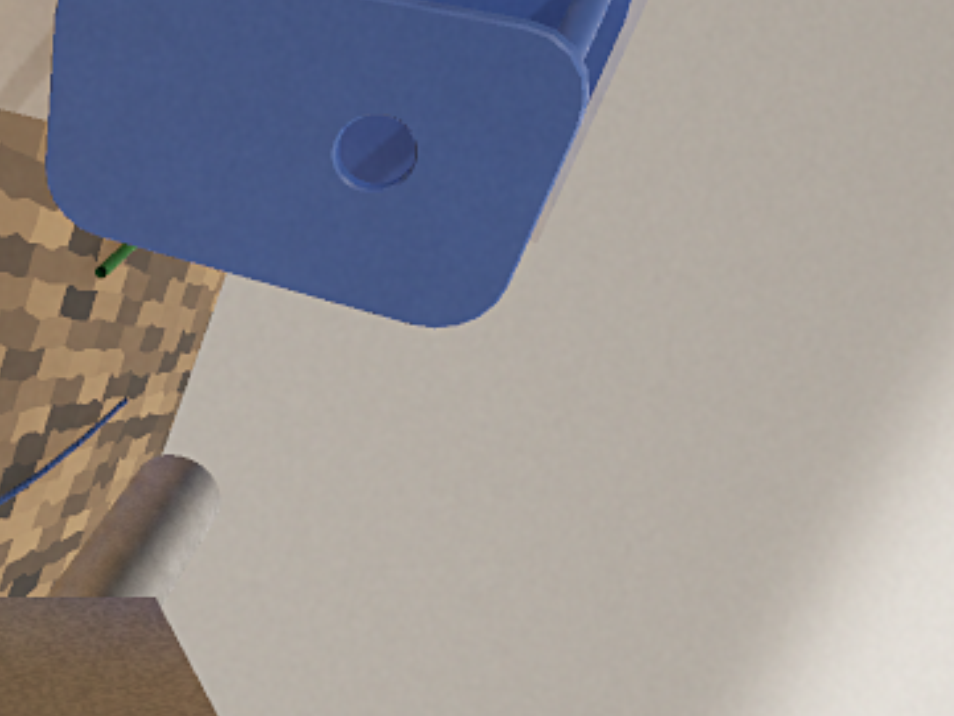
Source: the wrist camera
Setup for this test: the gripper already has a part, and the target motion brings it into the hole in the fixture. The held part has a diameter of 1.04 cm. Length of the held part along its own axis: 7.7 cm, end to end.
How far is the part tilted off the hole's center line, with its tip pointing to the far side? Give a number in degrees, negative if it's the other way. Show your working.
If it were straight, the part would be seen about 46° from end-on
It's seen about 36° from end-on
Its rear end leans 46 - 36 = 10° to the near side, so its tip points to the far side
=> 10
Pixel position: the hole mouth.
[373, 154]
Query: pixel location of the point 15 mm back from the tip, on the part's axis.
[128, 565]
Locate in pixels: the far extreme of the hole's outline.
[354, 186]
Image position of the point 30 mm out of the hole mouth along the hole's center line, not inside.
[310, 258]
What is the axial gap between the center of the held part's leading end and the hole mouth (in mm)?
81.1 mm
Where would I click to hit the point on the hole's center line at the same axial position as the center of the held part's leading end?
[168, 492]
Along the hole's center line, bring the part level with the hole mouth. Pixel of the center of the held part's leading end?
[380, 155]
